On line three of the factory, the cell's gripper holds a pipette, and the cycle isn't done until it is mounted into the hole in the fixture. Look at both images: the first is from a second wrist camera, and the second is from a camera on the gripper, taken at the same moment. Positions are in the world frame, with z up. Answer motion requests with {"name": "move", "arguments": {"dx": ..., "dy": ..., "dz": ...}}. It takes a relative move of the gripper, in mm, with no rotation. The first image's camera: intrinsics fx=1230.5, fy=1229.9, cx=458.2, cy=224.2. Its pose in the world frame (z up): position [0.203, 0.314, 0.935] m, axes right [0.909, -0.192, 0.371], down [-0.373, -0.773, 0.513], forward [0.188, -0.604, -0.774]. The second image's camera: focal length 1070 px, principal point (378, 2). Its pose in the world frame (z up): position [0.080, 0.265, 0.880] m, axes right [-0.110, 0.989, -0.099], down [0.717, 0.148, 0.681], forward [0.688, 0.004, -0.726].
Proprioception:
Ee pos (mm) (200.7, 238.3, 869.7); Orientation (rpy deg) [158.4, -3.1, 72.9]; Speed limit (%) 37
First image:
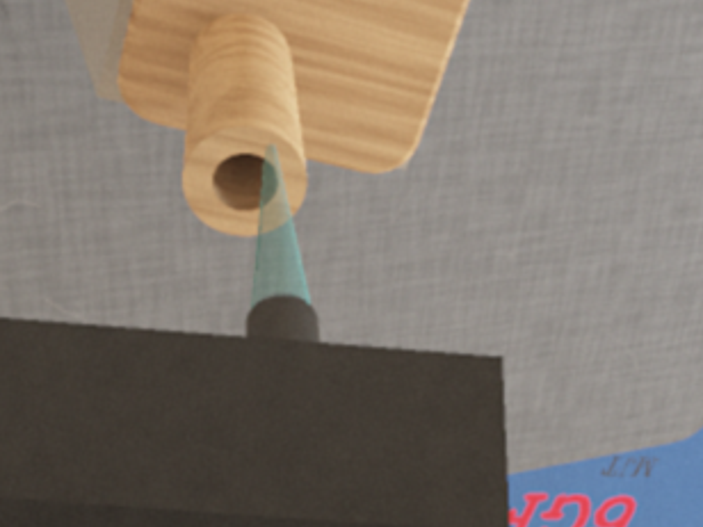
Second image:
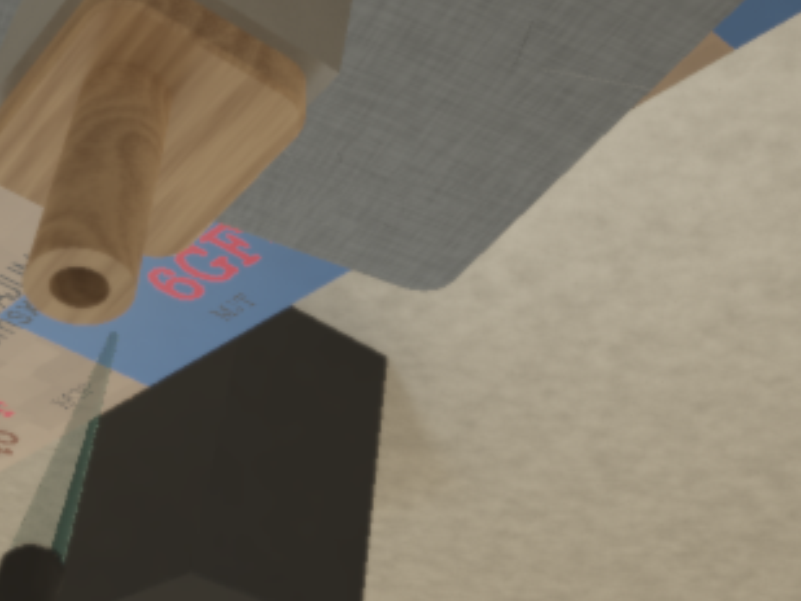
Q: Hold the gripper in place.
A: {"name": "move", "arguments": {"dx": 0.0, "dy": 0.0, "dz": 0.0}}
